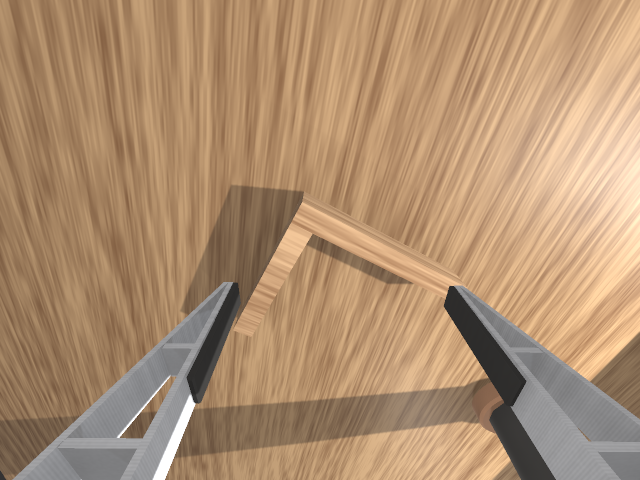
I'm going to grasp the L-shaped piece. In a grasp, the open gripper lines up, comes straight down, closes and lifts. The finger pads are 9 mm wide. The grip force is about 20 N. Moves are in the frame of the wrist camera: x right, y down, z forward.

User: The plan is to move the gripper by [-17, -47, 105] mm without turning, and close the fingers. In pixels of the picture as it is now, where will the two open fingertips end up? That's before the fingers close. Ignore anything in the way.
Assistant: [259, 202] and [357, 204]

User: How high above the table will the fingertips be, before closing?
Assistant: 16 mm

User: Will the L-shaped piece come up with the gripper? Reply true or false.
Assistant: false
